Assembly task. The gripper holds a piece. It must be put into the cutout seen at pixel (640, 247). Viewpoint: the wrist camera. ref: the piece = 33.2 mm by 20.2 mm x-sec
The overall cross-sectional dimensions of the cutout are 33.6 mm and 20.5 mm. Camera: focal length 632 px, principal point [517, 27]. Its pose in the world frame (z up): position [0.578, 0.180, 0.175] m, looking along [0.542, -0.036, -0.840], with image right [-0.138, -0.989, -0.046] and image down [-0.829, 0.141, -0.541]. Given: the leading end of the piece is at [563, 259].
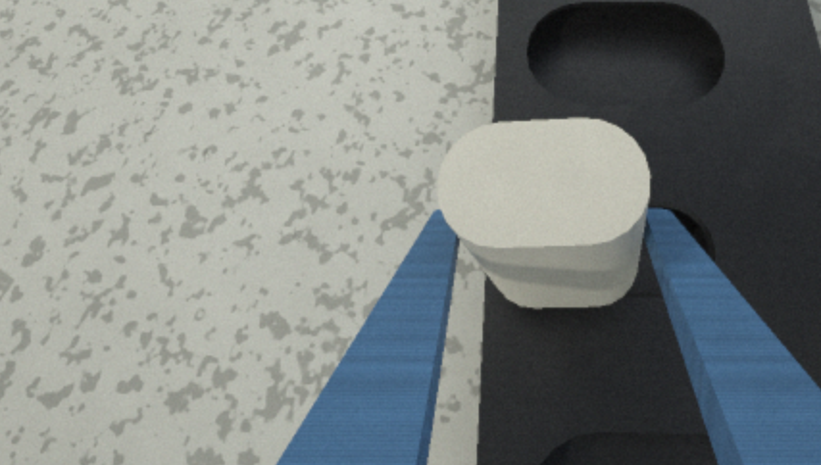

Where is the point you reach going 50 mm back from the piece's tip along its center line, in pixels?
[543, 187]
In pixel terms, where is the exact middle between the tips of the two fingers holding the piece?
[551, 217]
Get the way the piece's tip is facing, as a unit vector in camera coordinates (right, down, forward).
[0.12, 0.54, 0.83]
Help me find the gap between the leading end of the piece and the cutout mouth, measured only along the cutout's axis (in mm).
11 mm
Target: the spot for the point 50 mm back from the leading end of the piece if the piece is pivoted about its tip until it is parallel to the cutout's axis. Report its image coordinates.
[568, 186]
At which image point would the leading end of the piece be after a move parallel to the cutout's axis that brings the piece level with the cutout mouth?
[562, 269]
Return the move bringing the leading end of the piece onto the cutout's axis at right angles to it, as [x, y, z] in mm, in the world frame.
[2.3, -19.6, 0.0]
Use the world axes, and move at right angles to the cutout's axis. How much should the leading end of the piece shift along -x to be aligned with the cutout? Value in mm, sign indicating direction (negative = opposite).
-2
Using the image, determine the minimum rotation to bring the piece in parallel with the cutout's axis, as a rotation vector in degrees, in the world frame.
[4, -1, 0]
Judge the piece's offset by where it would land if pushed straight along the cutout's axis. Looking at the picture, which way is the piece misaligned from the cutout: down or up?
Down
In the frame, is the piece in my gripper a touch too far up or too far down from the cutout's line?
down
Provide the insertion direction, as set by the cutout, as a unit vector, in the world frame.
[0.00, 0.00, -1.00]
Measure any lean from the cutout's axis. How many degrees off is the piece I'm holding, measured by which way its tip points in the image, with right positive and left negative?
4°
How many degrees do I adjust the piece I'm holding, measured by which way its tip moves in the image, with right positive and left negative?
-4°
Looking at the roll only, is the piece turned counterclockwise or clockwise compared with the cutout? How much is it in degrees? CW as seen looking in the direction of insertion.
counterclockwise, 1 degree
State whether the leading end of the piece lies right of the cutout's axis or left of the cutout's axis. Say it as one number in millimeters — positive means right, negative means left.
-19
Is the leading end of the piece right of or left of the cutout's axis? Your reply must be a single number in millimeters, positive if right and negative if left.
-19
